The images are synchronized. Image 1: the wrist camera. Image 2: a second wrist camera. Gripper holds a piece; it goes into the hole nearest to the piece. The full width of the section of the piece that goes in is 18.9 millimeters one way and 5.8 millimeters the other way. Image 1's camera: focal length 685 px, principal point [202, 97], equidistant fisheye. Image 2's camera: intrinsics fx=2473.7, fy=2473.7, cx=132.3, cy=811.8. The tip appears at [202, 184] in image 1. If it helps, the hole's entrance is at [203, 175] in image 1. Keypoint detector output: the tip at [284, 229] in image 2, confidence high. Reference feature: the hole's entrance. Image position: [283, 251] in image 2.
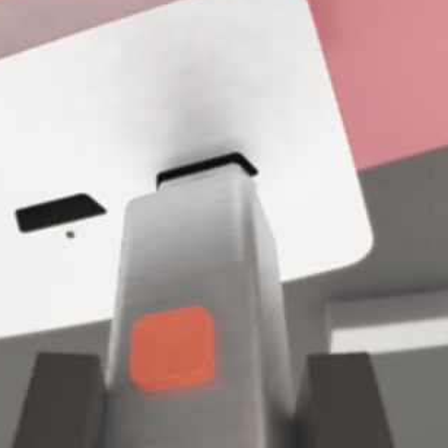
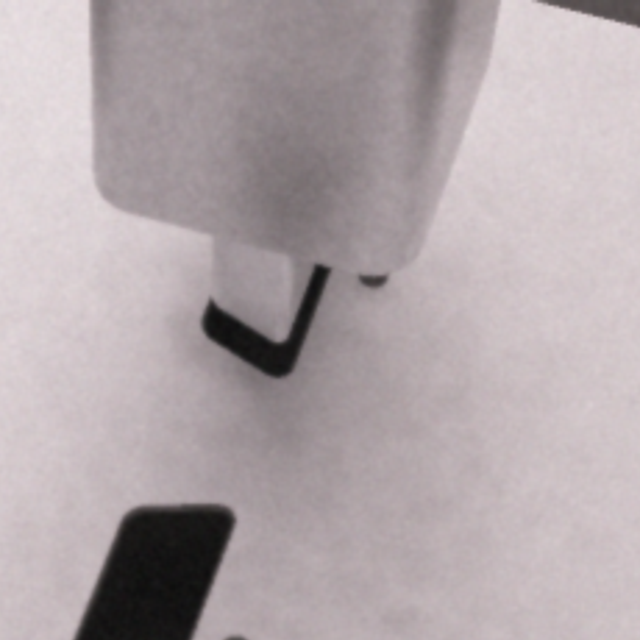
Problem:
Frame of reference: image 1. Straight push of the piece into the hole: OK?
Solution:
Yes. It's lined up and straight, so guide it straight in.
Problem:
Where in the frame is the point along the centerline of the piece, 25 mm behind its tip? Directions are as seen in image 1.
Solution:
[202, 291]
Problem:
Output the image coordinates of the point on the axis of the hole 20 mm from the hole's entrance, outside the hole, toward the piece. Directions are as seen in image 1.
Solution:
[203, 256]
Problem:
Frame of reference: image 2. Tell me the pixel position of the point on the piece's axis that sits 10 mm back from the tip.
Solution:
[293, 124]
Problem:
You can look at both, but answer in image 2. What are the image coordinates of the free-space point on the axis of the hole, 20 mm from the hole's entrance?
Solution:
[301, 35]
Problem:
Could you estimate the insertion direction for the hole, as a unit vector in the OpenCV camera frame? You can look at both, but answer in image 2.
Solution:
[0.00, 0.44, 0.90]
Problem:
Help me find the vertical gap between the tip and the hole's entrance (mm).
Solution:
2.4
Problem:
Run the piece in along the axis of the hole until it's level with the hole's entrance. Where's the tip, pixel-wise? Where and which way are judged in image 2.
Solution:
[282, 252]
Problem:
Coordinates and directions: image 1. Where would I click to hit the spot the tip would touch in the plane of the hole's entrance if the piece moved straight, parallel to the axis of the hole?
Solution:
[202, 175]
